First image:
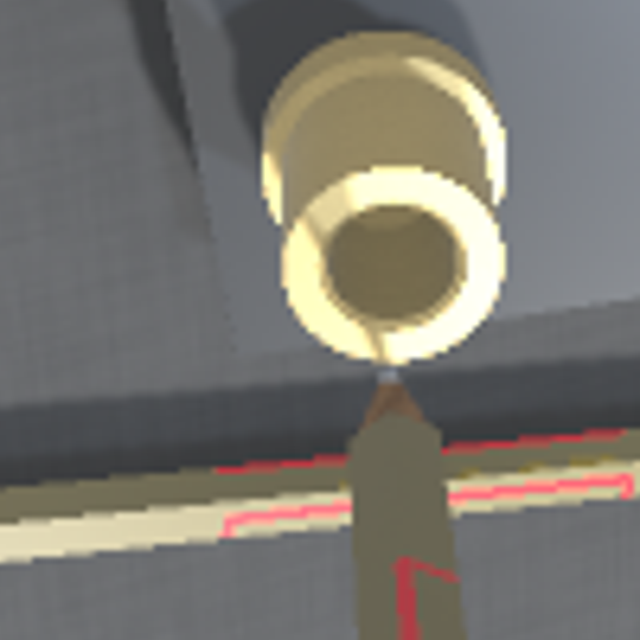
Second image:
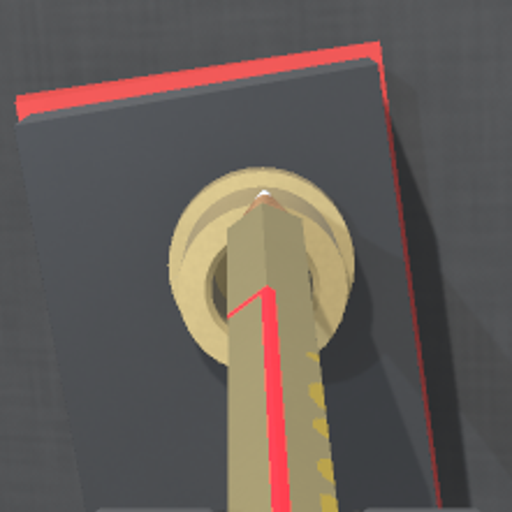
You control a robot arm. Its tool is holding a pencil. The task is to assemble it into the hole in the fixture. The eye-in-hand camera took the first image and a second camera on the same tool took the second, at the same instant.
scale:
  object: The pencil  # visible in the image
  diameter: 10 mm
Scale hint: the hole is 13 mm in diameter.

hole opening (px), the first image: (392, 266)
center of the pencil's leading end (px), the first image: (389, 372)
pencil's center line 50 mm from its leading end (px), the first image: (409, 597)
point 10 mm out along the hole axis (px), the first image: (397, 318)
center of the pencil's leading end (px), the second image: (264, 194)
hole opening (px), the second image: (262, 289)
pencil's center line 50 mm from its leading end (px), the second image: (272, 325)
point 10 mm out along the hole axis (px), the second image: (263, 302)
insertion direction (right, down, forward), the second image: [0.02, -0.30, 0.95]
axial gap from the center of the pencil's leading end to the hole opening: 0.2 mm
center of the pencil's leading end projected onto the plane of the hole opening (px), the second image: (264, 194)
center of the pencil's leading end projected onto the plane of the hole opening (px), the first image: (388, 371)
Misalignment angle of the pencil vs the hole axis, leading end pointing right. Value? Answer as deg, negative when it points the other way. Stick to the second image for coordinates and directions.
-1
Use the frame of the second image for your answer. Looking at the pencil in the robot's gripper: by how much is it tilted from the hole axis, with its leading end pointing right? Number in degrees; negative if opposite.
-1
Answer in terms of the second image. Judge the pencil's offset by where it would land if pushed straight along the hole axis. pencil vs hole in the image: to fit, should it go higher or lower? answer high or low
low
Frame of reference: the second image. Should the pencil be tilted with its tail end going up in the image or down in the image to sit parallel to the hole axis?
up
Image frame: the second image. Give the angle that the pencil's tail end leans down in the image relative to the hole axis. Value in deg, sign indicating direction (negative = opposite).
9
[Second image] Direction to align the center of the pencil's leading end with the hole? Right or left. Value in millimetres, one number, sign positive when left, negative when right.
0.1
